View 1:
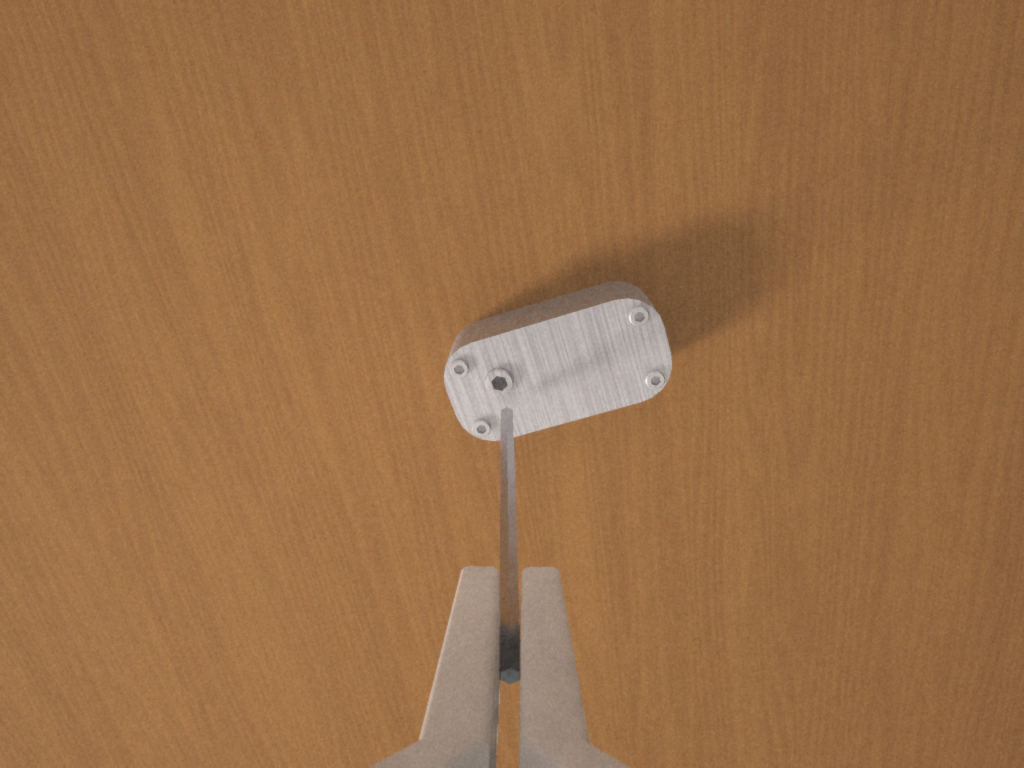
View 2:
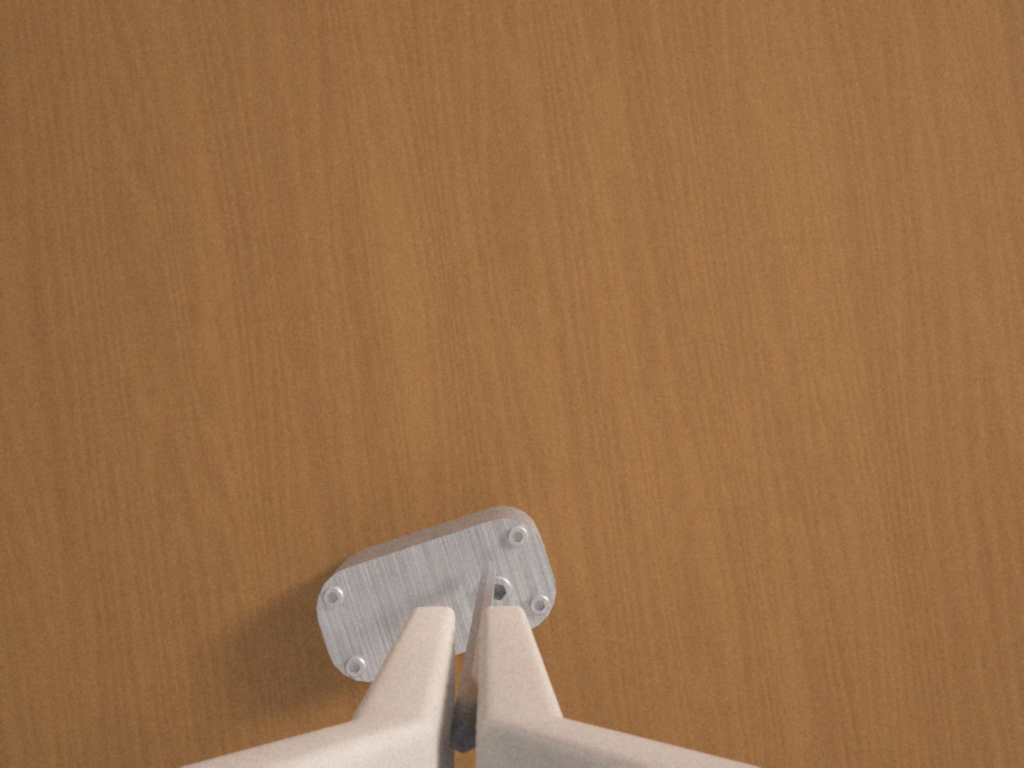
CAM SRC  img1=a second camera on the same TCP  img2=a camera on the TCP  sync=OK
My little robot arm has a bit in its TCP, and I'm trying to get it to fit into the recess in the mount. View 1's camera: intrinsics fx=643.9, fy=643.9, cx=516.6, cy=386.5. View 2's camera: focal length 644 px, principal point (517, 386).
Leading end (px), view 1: (506, 412)
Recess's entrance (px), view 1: (499, 383)
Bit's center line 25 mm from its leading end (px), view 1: (507, 463)
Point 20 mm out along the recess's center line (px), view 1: (495, 416)
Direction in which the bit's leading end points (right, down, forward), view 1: [-0.02, -0.41, 0.91]
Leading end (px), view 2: (489, 567)
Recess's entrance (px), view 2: (497, 592)
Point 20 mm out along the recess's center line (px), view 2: (498, 620)
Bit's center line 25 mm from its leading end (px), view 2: (485, 596)
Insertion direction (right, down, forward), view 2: [-0.04, 0.02, 1.00]
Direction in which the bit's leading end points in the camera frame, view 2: [-0.01, 0.05, 1.00]
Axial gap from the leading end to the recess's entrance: 3.2 mm
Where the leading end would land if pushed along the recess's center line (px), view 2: (489, 564)
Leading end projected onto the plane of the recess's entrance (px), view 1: (507, 407)
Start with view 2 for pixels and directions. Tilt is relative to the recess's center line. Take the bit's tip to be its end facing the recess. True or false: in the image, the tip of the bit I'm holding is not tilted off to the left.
True
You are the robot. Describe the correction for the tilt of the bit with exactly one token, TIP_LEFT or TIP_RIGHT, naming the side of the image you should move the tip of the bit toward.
TIP_LEFT
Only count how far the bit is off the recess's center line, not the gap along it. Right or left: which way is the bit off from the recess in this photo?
It's off to the left.
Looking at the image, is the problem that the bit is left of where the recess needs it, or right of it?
It's left of it.
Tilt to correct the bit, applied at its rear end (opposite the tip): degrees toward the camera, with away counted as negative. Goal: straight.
-1.8°
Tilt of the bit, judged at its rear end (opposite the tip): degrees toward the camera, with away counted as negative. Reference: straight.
1.8°
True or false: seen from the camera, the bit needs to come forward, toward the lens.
False
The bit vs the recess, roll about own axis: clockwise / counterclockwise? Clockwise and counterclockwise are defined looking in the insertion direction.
Clockwise
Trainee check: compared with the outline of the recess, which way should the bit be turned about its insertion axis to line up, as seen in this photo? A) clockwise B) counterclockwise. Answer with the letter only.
B
